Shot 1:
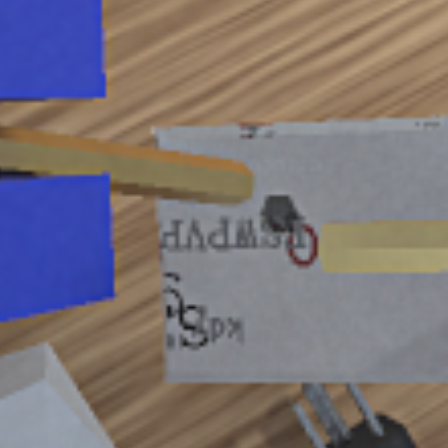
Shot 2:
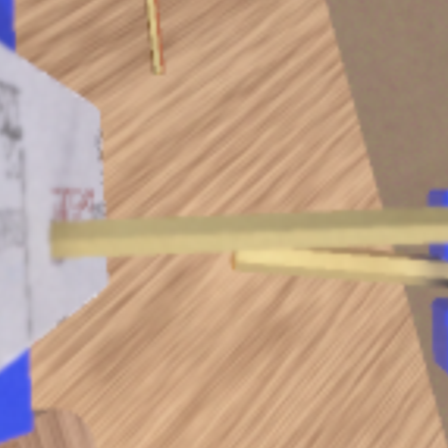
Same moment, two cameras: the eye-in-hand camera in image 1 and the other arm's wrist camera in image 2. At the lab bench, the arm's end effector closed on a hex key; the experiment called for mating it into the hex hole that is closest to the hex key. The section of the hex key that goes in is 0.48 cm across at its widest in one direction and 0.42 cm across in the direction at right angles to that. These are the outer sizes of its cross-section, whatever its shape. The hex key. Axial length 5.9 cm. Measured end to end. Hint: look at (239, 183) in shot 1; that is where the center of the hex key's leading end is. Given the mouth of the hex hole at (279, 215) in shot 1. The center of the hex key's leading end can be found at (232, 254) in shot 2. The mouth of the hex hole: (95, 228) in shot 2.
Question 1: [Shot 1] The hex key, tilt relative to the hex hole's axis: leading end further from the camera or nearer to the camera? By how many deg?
8 deg nearer

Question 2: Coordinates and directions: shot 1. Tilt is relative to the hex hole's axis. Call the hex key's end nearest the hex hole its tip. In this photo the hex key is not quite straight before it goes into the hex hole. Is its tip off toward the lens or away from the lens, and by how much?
Toward the lens, 8°

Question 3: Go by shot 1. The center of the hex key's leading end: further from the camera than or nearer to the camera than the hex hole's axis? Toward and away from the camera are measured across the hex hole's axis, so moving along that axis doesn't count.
nearer

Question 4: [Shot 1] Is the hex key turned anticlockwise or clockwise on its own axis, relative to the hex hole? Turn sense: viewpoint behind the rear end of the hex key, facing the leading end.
anticlockwise

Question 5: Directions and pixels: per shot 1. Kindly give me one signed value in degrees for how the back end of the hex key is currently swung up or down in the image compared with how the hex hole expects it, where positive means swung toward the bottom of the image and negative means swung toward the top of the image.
-8°

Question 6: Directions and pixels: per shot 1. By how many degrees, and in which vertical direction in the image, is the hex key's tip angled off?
8° down

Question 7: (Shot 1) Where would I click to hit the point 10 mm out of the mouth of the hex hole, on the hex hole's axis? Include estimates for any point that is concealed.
(240, 221)

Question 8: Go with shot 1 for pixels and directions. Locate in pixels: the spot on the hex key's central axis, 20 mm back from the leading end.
(114, 167)

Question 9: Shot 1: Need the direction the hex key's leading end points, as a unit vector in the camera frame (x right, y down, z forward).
[0.39, 0.09, 0.92]

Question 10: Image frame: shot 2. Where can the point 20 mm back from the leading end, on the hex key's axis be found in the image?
(363, 265)

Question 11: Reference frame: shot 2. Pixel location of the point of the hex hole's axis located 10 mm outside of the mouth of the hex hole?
(163, 226)

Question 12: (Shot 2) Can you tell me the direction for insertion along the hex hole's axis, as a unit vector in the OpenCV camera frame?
[-0.99, 0.04, -0.11]

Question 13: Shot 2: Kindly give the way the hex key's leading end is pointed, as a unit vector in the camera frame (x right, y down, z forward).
[-0.96, -0.08, -0.26]

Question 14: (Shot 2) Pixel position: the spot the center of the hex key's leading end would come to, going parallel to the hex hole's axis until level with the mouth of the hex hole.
(93, 260)

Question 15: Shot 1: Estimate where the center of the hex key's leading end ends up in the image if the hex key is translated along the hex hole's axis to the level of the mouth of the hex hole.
(318, 175)

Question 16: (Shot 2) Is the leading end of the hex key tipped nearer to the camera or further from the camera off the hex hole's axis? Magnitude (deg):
9 deg nearer

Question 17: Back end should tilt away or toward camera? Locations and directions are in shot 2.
toward
